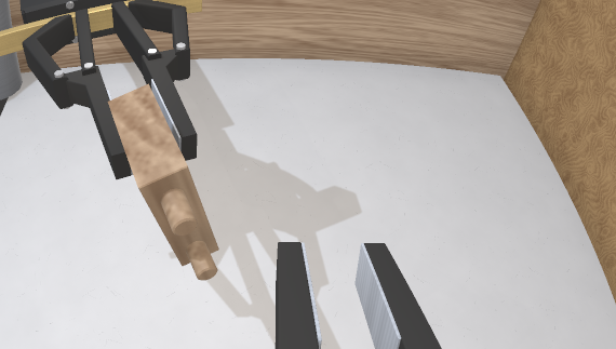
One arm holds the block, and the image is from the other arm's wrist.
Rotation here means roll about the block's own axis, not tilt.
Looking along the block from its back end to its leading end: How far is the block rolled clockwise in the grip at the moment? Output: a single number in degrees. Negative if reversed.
13
